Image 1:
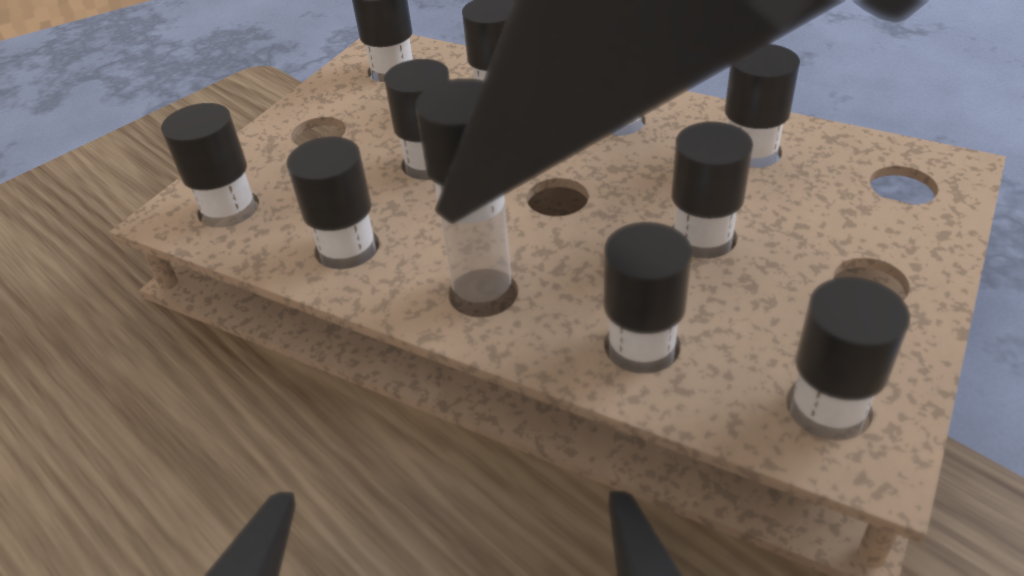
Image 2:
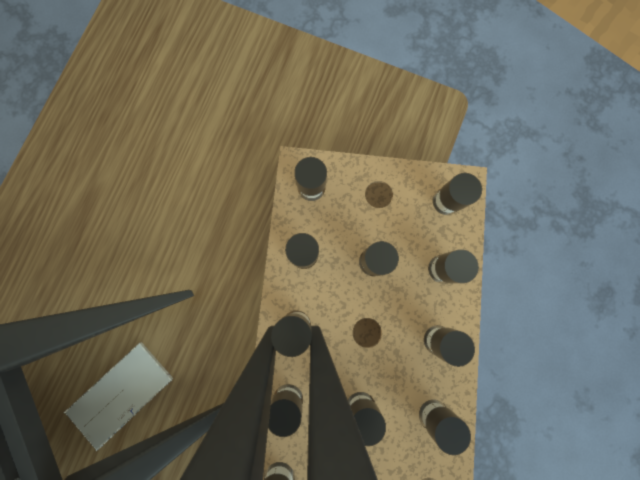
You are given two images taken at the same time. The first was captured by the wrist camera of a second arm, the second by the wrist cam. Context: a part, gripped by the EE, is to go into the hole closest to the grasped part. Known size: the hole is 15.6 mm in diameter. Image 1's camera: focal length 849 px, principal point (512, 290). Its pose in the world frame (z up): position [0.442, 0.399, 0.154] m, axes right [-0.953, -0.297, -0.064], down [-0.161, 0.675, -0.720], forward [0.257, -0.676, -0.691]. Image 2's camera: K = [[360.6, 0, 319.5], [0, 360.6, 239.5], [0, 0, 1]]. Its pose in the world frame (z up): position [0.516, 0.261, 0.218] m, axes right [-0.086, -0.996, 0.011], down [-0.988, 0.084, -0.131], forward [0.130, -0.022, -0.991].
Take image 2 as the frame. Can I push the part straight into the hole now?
Yes. It's lined up and straight, so push it straight in.
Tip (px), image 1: (481, 283)
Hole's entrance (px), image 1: (483, 292)
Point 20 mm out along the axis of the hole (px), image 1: (474, 222)
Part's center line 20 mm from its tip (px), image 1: (472, 212)
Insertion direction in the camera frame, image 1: [0.06, 0.72, 0.69]
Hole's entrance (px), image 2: (296, 325)
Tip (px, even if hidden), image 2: (297, 324)
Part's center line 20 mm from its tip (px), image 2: (295, 328)
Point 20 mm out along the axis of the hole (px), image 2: (293, 329)
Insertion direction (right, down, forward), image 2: [-0.01, 0.13, 0.99]
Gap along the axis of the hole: 2 mm
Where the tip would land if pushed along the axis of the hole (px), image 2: (297, 324)
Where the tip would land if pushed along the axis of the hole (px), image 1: (482, 289)
